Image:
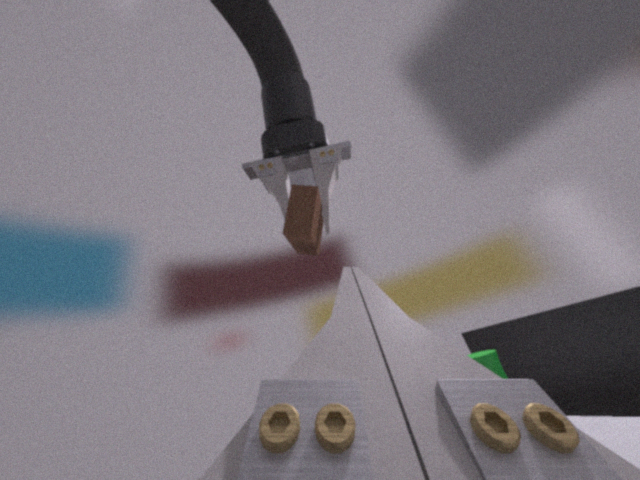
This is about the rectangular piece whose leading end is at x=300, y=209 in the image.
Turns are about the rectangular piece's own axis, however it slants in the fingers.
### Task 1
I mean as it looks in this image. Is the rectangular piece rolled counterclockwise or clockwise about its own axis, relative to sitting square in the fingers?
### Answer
Clockwise
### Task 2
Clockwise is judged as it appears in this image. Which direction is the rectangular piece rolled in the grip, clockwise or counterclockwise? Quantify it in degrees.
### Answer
18 degrees clockwise
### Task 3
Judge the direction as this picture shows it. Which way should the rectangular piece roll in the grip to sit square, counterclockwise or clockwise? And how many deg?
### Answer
18 degrees counterclockwise
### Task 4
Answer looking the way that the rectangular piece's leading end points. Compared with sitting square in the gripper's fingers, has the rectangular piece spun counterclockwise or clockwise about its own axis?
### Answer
Counterclockwise
